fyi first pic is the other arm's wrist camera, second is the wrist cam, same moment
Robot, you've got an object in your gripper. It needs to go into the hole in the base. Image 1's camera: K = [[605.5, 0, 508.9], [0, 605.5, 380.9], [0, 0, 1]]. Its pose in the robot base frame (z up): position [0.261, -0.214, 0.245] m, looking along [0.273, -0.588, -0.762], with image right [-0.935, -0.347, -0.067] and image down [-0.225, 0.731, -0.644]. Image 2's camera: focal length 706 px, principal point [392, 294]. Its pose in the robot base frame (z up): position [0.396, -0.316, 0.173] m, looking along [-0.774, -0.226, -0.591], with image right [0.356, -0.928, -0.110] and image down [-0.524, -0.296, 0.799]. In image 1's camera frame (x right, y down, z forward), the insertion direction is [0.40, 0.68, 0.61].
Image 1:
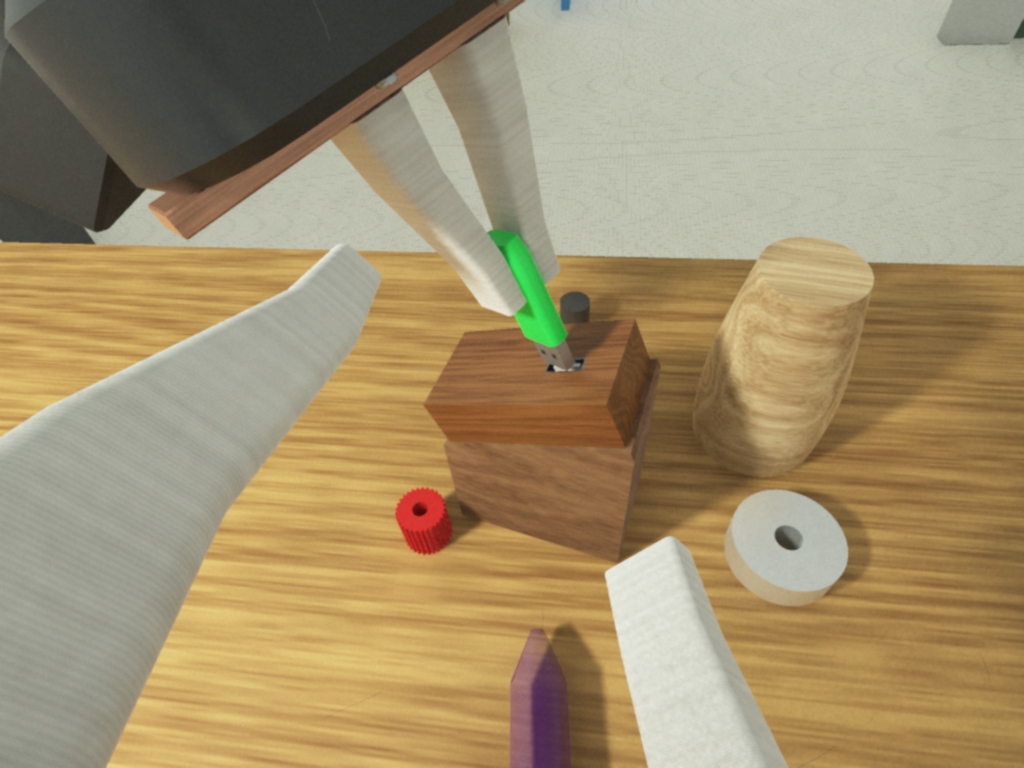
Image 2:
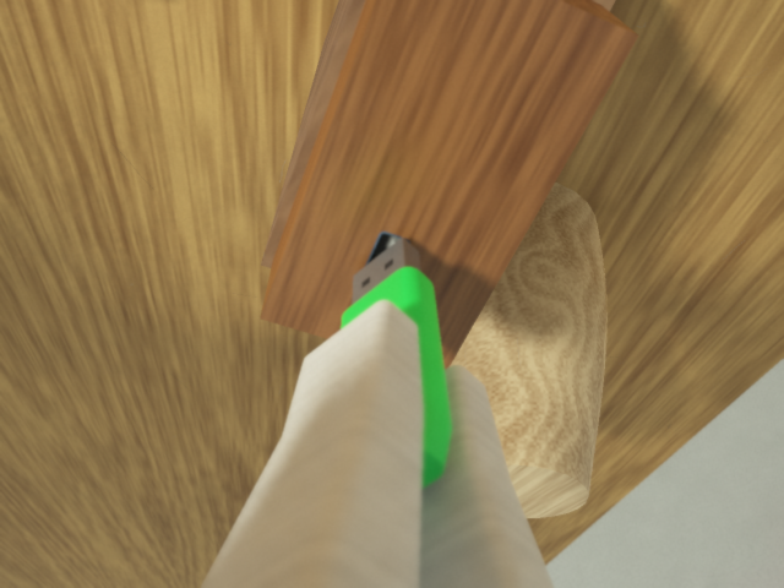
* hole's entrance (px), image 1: [565, 365]
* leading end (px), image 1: [559, 361]
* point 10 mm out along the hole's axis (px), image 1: [554, 343]
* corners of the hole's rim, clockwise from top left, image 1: [550, 360], [585, 359], [580, 370], [546, 371]
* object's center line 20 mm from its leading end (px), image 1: [537, 316]
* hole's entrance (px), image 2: [382, 265]
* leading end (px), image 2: [385, 264]
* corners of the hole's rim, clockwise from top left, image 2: [382, 232], [409, 241], [383, 297], [356, 288]
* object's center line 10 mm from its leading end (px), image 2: [386, 295]
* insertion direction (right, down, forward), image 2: [-0.02, -0.56, 0.83]
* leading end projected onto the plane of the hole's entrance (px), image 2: [385, 258]
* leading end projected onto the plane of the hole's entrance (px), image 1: [561, 365]

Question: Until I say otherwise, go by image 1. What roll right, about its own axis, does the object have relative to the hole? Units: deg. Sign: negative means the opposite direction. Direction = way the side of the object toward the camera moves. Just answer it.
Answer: -26

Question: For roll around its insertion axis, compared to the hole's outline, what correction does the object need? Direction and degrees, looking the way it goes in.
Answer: Counterclockwise 26°

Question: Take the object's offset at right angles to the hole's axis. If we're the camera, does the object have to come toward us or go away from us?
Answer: toward us

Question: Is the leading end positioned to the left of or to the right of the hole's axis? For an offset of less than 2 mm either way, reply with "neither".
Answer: neither
